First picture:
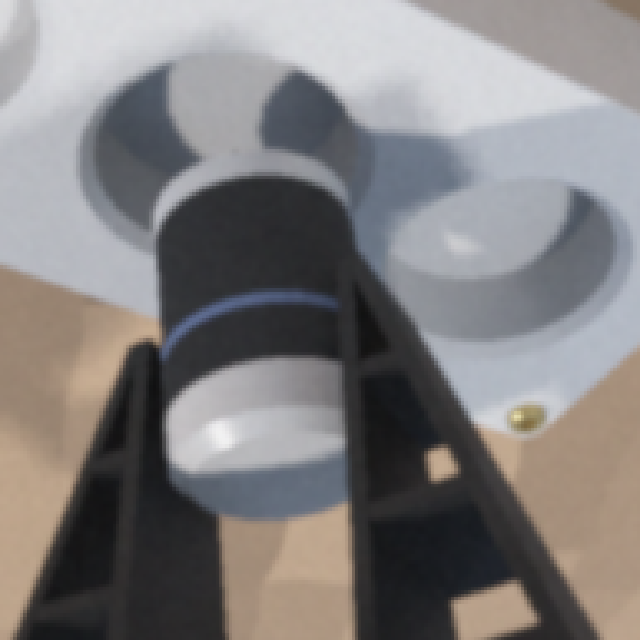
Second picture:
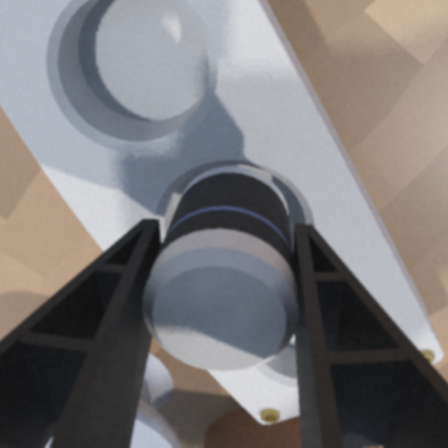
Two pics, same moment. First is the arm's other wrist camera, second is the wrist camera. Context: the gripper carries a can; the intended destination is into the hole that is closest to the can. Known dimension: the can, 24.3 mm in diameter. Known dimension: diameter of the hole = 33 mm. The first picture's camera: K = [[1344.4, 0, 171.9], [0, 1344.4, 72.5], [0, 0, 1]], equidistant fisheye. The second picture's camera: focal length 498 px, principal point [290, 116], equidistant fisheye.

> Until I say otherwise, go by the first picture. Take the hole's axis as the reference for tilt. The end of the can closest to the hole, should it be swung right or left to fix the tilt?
It should be swung right.
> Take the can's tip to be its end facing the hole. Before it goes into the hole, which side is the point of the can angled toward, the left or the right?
It's angled toward the left.
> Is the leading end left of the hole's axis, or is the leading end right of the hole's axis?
Right
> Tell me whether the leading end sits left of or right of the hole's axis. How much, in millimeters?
2.8 mm right
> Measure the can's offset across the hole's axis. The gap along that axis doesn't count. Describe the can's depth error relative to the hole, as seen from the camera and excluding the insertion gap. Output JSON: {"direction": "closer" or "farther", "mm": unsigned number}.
{"direction": "farther", "mm": 4.9}
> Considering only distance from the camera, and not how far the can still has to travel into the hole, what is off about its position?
It is too far from the camera
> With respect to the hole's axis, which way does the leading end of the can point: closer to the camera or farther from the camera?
Closer
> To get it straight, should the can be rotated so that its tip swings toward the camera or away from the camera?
Away from the camera
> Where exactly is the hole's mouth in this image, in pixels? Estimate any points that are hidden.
[226, 168]
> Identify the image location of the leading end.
[250, 203]
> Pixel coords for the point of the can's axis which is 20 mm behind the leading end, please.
[266, 334]
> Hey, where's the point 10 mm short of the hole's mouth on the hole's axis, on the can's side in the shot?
[228, 226]
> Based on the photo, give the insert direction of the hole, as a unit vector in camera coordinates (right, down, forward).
[0.00, -0.63, 0.78]
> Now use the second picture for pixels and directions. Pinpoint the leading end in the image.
[233, 214]
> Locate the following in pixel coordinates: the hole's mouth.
[234, 233]
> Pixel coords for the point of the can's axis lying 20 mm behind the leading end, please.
[226, 260]
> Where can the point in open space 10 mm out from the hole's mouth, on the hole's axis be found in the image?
[231, 258]
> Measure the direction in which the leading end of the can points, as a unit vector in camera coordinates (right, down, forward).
[-0.05, -0.24, 0.97]
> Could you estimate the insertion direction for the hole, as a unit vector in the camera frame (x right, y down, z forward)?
[-0.04, -0.34, 0.94]
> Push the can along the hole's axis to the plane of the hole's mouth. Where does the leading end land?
[233, 212]
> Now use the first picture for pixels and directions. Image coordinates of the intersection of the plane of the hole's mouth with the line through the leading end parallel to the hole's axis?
[249, 195]
